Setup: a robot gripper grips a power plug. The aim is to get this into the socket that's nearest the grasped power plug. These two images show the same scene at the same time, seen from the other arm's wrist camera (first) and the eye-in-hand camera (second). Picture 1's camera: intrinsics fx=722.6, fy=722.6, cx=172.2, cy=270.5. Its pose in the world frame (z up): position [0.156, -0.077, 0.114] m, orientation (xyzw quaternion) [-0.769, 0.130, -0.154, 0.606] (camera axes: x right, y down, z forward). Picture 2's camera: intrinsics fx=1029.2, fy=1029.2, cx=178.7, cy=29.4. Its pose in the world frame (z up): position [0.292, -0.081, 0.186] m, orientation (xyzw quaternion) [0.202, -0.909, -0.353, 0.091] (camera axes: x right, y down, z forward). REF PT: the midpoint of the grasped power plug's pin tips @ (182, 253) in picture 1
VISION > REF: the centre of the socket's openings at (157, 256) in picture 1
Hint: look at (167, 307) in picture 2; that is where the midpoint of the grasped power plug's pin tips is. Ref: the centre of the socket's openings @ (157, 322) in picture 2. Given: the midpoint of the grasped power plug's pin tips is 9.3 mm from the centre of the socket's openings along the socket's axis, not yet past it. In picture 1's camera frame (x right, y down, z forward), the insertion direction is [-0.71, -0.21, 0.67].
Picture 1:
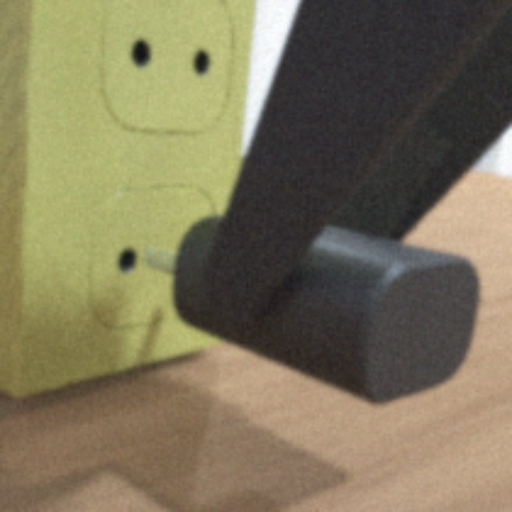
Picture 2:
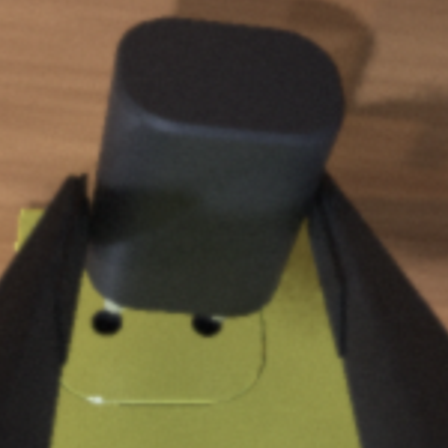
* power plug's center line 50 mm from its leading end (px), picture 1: (370, 312)
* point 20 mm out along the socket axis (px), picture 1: (222, 274)
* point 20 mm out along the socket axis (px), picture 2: (161, 261)
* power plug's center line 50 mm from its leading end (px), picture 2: (217, 124)
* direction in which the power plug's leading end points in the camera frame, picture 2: [-0.16, 0.73, 0.67]
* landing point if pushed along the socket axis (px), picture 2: (165, 335)
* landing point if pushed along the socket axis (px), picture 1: (153, 246)
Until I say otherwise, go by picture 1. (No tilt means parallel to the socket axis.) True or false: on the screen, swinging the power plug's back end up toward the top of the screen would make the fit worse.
False
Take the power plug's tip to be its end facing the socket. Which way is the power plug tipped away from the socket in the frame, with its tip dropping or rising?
rising
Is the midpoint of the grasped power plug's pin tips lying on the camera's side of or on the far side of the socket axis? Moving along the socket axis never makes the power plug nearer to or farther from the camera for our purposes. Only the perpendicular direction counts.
camera's side
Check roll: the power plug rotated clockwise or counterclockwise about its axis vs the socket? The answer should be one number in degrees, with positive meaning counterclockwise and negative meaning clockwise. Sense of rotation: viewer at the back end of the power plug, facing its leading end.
-1
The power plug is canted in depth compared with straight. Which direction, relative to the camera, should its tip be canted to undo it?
Toward the camera
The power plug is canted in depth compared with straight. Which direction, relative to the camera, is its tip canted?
Away from the camera
